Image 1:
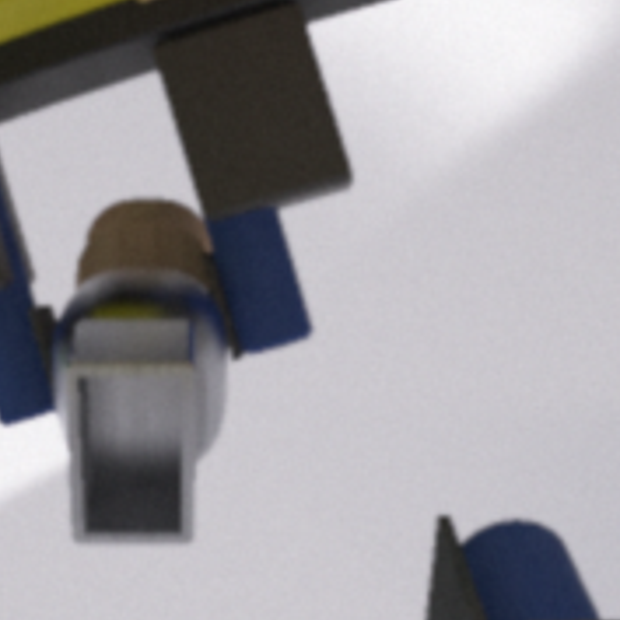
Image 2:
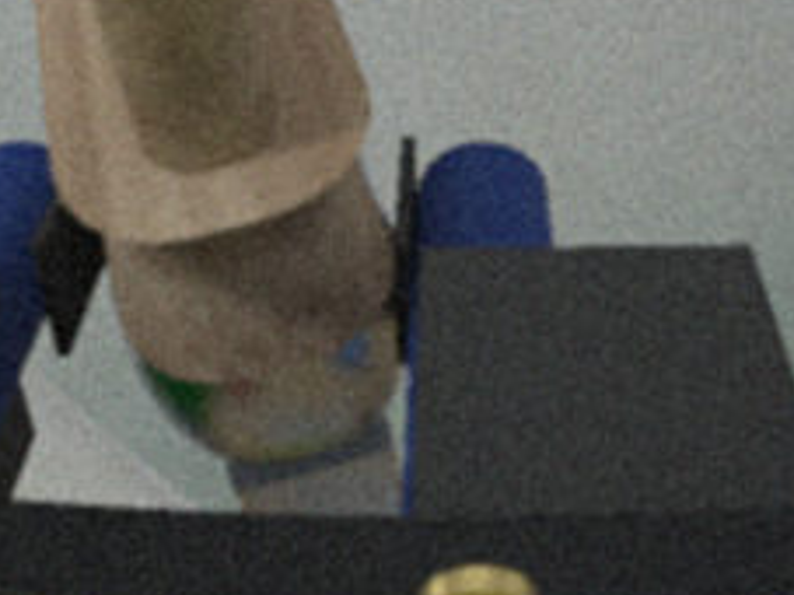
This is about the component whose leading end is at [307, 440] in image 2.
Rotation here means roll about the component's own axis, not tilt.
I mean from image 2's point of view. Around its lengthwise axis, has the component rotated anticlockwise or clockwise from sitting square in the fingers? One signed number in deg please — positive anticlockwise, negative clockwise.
19
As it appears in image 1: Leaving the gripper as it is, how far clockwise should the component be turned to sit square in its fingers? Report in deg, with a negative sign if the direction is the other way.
-19
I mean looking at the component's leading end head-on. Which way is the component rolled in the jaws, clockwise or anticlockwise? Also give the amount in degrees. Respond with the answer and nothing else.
clockwise, 19 degrees
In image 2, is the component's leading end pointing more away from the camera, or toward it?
away
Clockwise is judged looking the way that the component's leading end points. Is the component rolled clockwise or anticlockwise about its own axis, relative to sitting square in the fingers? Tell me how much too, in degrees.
anticlockwise, 19 degrees
